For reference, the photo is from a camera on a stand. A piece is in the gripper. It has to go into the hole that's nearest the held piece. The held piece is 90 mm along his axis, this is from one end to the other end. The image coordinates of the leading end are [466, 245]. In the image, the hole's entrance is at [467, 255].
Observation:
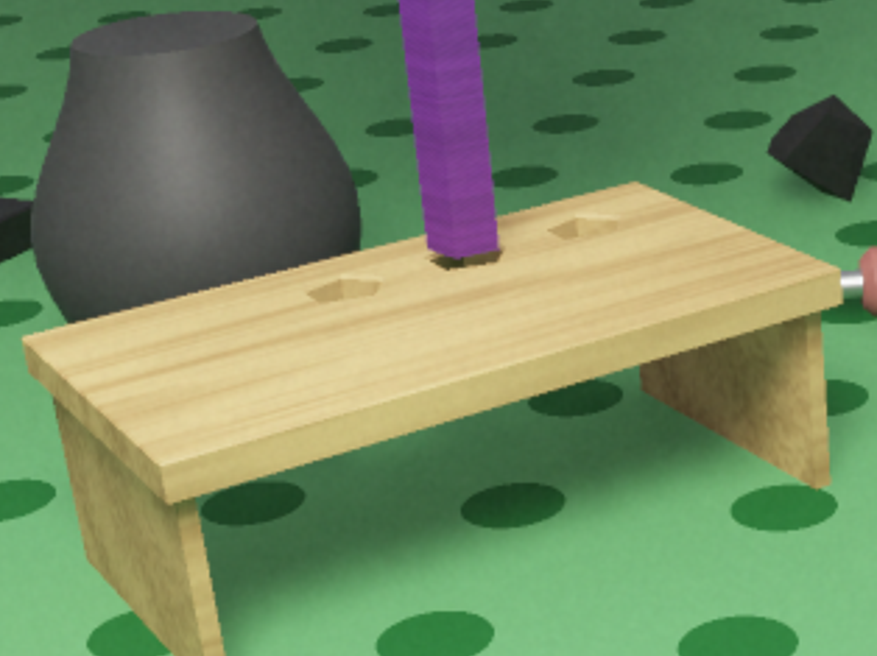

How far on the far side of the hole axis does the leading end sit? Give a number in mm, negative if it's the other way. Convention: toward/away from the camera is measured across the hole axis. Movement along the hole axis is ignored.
0
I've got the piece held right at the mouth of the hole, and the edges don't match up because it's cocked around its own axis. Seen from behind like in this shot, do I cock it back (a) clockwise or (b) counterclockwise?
a
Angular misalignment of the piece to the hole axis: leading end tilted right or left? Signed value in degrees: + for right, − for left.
-1
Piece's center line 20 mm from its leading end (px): [453, 130]
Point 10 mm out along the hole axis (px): [459, 198]
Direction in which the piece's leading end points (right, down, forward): [0.05, 0.91, 0.42]
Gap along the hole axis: 2 mm
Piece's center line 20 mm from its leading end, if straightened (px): [451, 130]
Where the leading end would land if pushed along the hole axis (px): [467, 255]
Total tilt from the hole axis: 1 degree
